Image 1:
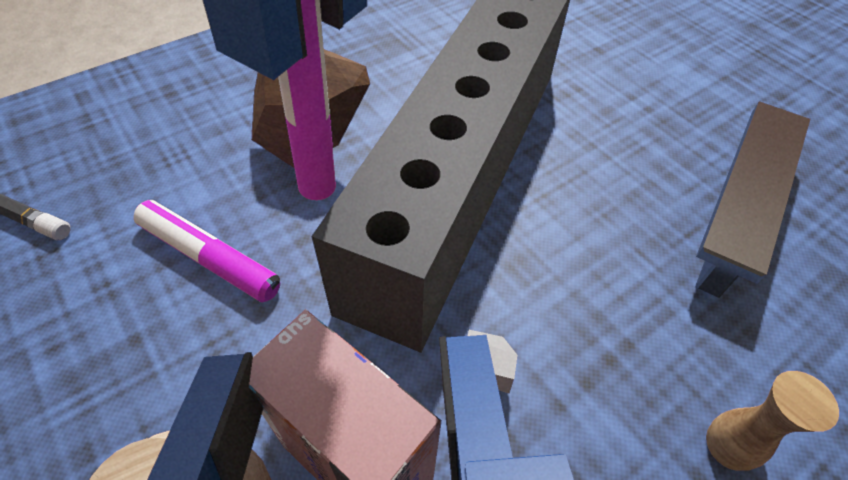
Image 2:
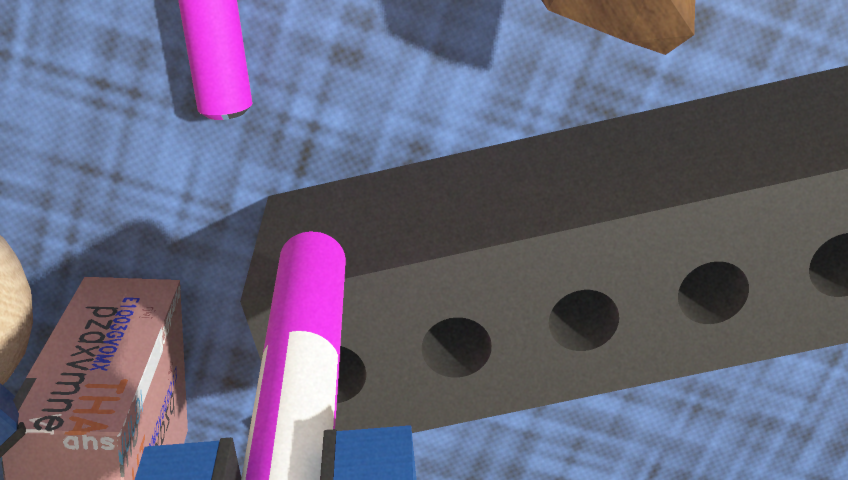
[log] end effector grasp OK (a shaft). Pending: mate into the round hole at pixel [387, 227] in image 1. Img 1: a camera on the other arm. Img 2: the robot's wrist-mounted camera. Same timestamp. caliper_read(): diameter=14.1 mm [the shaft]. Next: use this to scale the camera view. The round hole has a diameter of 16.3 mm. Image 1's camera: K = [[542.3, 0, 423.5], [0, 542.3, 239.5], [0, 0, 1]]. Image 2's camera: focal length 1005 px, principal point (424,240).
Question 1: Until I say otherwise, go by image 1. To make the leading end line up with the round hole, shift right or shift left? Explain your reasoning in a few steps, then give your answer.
Leading end at (317,188), round hole at (387,227)
Gap along the axis ≈ 2.1 mm
Pushed straight in, it lands at (318,192)
Its miss has a component of 63.9 px left
Scale that way ≈ 2.68 px/mm
Offset = 63.9 / 2.68 = 23.8 mm
Answer: right

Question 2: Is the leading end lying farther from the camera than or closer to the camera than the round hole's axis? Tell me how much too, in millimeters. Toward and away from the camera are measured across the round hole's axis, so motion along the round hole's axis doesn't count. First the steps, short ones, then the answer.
Image 1: leading end at (317,188), round hole at (387,227)
Image 2: leading end at (313,255), round hole at (331,374)
Let g be the gap along the axis, d the offset away from image 1's camera, and s the offset to the right in image 1
s ≈ -23.9 mm
In image 1 it looks 16.4 mm out along the axis: 0.61 g + 0.79 d + 0.08 s = 16.4
In image 2 it looks -25.3 mm out along the axis: 0.55 g - 0.67 d + 0.5 s = -25.3
Solving: g = 2.0 mm, d = 21.6 mm
Answer: farther, 21.6 mm

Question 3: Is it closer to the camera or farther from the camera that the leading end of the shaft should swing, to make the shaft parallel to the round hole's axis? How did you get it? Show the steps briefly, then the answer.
If it were straight, the shaft would be seen about 43° from end-on
It's seen about 40° from end-on
Its back end leans 43 - 40 = 3° closer to the camera, so its leading end points farther from the camera
Answer: closer

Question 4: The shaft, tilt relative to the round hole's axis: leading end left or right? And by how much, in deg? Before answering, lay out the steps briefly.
Leading end at (317,188)
50 mm back along its center line: (303,85)
If it were straight, that would be at (295,80)
The difference has a component of 8.1 px right
At about 3.31 px/mm, that's 8.1 / 3.31 = 2.4 mm
Its back end leans asin(2.4 / 50) = 3° that way, so its leading end points left
Answer: left, 3°
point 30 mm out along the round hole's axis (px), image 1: (384,171)
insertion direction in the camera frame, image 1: [-0.02, 0.59, 0.81]
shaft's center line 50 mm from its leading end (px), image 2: (296,401)
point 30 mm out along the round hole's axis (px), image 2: (324,454)
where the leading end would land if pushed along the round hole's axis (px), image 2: (313,251)

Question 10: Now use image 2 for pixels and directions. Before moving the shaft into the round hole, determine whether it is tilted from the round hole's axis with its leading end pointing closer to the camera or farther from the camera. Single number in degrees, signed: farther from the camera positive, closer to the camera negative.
-4

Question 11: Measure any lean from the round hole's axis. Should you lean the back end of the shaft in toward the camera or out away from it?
toward
